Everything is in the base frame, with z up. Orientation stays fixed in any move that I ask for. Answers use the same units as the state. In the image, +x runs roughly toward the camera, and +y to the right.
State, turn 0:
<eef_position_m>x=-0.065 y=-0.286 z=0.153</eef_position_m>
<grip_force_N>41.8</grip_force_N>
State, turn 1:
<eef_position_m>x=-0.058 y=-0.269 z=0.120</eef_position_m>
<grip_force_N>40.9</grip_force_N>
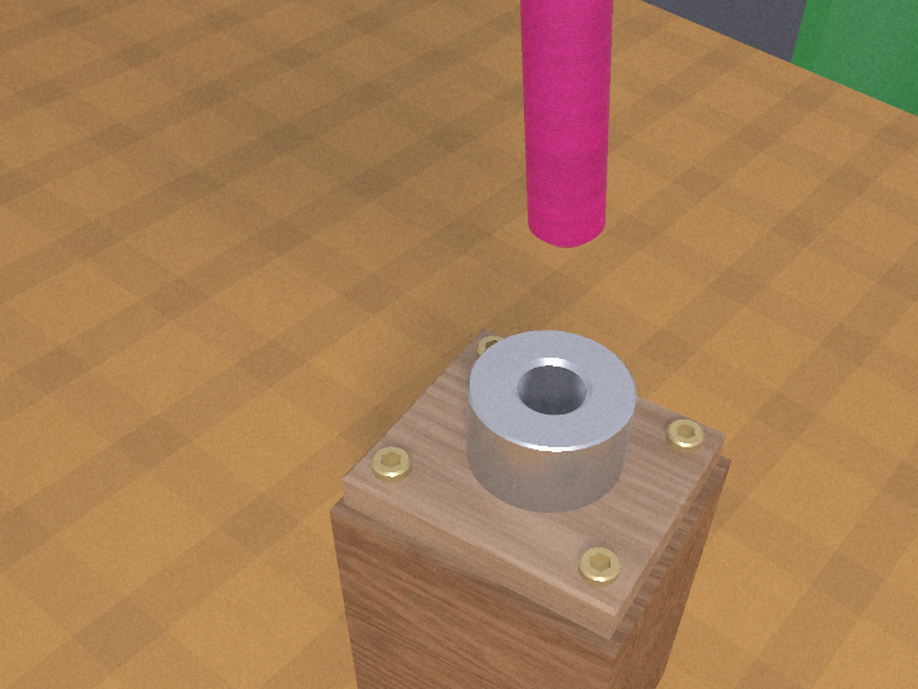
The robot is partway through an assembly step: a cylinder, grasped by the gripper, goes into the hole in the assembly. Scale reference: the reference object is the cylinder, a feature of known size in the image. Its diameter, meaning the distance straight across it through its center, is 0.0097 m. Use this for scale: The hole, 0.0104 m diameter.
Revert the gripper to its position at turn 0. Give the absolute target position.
x=-0.065 y=-0.286 z=0.153
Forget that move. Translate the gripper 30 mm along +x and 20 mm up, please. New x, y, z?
x=-0.028 y=-0.269 z=0.140
